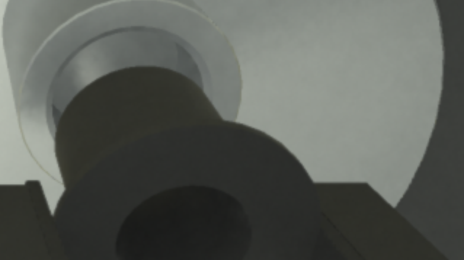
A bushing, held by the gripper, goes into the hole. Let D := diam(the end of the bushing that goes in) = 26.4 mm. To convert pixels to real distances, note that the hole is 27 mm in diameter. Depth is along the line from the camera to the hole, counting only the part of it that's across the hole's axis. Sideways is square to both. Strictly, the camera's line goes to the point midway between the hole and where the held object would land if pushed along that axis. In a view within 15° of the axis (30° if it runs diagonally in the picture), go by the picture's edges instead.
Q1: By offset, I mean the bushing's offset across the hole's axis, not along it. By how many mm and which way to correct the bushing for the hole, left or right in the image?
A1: 1.6 mm right
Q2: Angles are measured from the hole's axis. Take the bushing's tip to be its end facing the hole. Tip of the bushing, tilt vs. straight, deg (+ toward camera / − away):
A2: 3°
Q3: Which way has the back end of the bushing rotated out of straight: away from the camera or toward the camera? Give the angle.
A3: Away from the camera, 3°
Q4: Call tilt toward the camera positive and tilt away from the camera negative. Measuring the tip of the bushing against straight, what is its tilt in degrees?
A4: +3°
